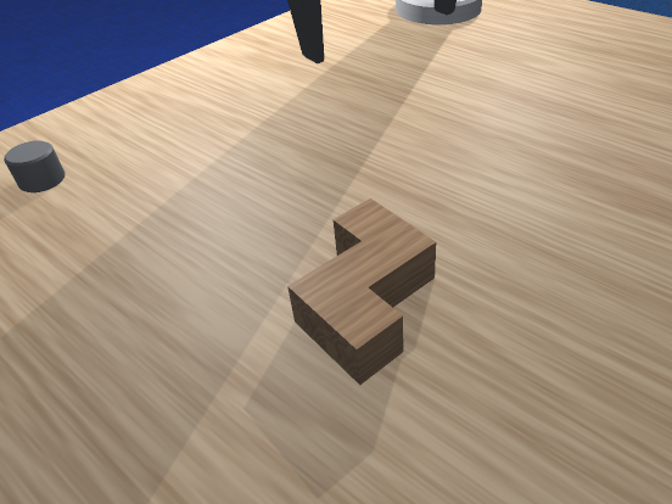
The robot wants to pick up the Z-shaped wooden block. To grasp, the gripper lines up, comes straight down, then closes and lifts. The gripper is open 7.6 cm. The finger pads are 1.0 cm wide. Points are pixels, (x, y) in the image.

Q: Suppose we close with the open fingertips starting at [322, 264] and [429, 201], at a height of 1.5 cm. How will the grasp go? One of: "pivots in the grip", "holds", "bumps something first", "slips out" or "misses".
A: holds
